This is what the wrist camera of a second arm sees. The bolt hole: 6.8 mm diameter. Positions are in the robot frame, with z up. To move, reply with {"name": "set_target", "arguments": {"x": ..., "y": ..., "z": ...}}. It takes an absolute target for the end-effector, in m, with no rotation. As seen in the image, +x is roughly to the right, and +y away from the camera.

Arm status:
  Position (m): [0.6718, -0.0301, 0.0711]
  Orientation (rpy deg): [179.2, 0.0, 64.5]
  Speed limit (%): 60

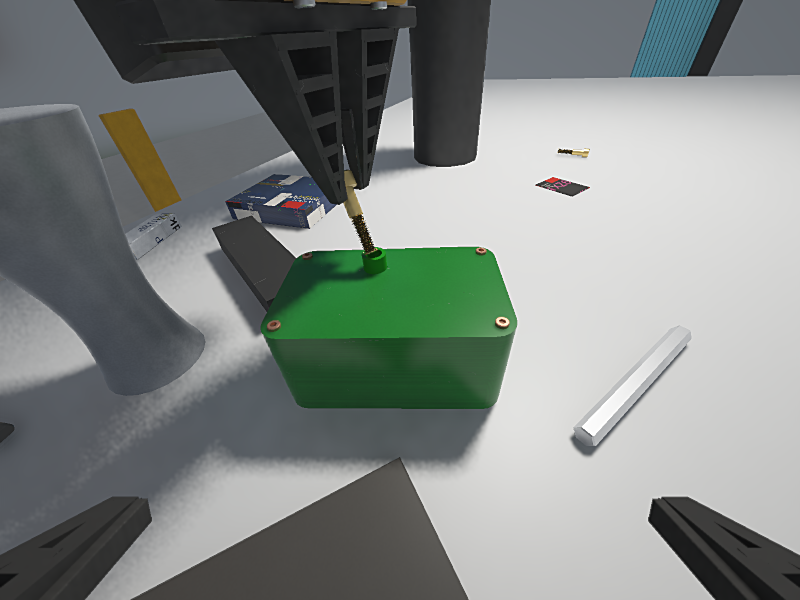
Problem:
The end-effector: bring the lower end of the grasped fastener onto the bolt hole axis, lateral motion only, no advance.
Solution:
{"name": "set_target", "arguments": {"x": 0.6725, "y": -0.0282, "z": 0.0711}}

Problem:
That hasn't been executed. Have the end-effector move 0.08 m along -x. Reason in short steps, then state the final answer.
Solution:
Now at [0.6718, -0.0301, 0.0711]
Move by [-0.0800, 0.0000, 0.0000]
x: 0.6718 - 0.0800 = 0.5918
y: -0.0301 + 0.0000 = -0.0301
z: 0.0711 + 0.0000 = 0.0711
Answer: {"name": "set_target", "arguments": {"x": 0.5918, "y": -0.0301, "z": 0.0711}}
